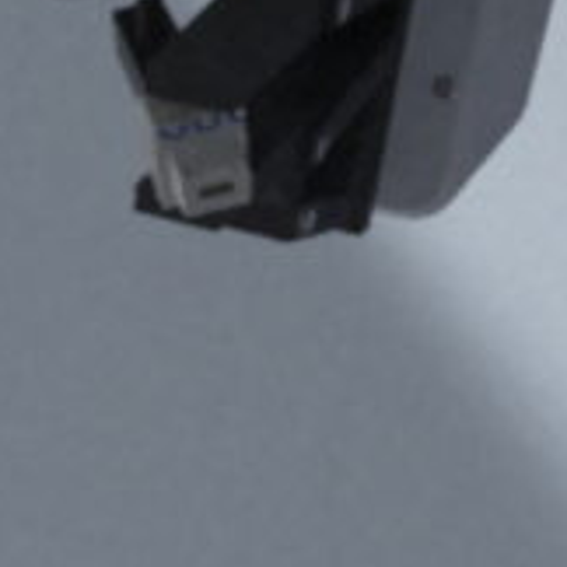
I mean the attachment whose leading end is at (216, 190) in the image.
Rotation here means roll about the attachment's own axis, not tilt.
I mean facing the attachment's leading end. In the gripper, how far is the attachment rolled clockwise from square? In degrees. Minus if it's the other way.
-10.2
